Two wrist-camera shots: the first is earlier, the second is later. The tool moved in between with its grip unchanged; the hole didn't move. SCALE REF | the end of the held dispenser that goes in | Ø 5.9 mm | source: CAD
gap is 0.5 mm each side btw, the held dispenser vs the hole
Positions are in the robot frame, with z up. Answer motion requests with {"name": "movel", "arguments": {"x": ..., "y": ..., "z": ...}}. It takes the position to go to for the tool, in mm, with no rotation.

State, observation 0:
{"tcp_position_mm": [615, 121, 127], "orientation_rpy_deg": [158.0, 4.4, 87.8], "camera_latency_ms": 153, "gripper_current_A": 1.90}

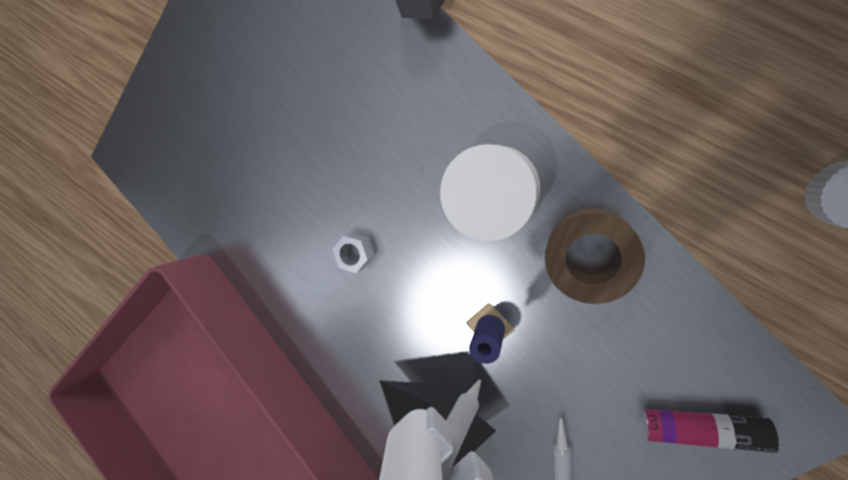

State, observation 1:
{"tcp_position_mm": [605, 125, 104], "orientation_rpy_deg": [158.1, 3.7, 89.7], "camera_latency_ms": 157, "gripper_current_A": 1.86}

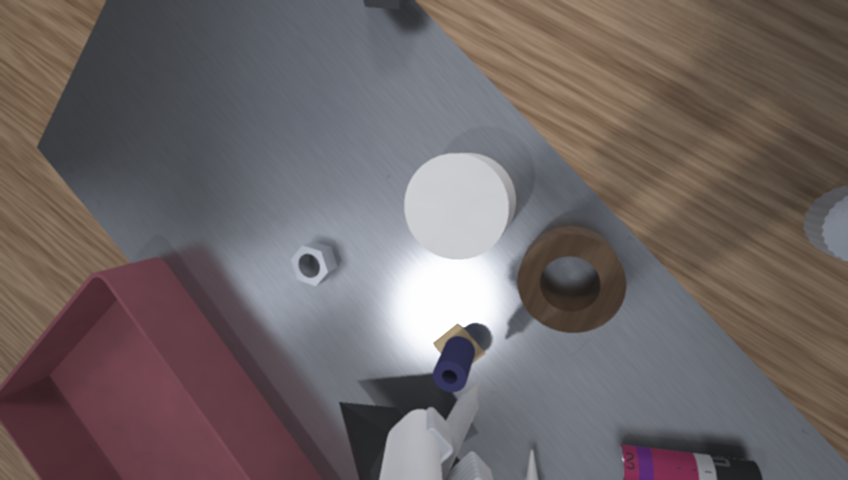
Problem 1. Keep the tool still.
{"name": "movel", "arguments": {"x": 605, "y": 125, "z": 104}}
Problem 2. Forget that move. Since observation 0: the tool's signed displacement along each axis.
[-10, 4, -23]
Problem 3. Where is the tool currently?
[605, 125, 104]
